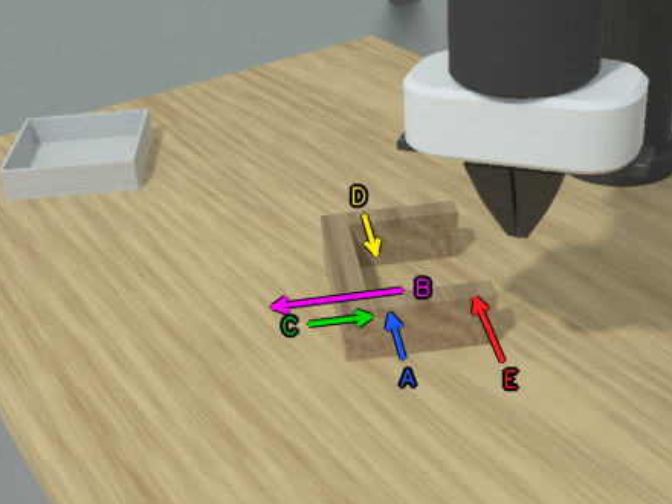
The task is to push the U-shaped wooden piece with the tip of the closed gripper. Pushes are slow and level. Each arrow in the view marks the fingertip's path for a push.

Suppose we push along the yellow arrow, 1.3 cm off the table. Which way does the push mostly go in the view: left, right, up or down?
down

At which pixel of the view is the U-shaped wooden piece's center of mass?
(384, 277)

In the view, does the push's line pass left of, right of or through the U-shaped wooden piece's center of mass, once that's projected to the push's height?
Through it

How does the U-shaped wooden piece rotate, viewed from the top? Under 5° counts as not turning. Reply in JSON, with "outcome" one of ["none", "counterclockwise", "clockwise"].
{"outcome": "none"}
